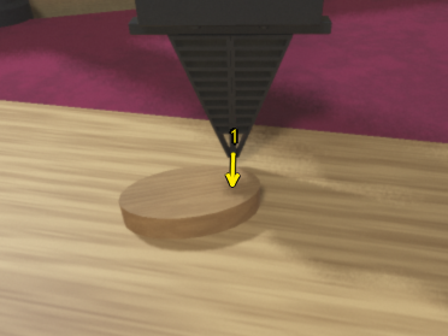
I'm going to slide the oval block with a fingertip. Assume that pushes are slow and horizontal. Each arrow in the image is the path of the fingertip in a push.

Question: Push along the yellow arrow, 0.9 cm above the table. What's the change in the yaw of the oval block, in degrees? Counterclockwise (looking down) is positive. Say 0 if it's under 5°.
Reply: -15
